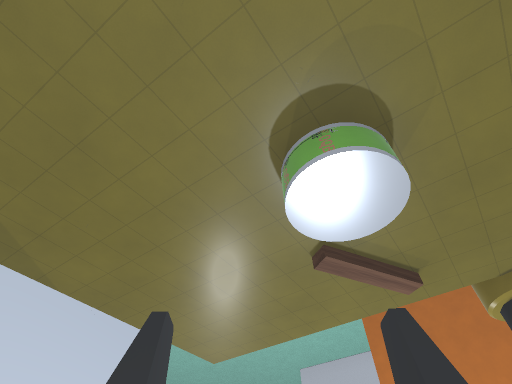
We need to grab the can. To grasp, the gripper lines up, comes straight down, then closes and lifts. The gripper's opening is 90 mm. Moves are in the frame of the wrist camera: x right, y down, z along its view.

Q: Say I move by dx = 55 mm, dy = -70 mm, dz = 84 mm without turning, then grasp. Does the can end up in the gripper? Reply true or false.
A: true
